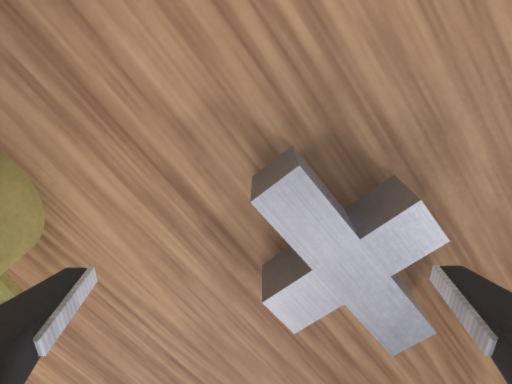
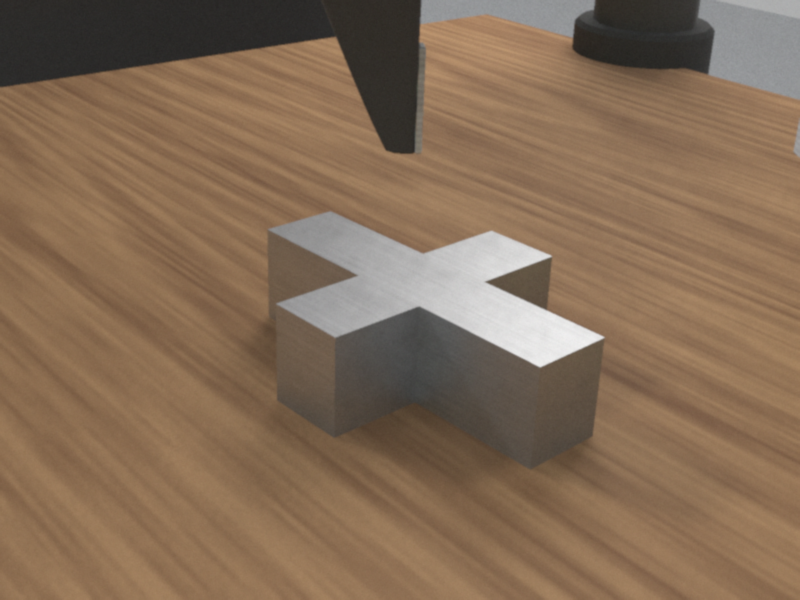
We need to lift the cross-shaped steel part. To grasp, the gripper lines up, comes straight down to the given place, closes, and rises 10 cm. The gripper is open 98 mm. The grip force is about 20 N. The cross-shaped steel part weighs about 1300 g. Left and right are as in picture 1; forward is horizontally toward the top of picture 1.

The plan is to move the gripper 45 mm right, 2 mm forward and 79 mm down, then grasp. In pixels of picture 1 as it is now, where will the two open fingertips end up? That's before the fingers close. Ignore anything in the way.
[252, 174] and [448, 172]

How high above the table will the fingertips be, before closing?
8 mm

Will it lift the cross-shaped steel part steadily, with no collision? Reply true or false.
false

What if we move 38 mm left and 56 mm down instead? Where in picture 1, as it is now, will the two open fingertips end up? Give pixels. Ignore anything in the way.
[66, 196] and [285, 194]

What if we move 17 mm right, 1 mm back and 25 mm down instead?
[173, 233] and [444, 231]

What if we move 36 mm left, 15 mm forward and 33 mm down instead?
[32, 183] and [297, 180]
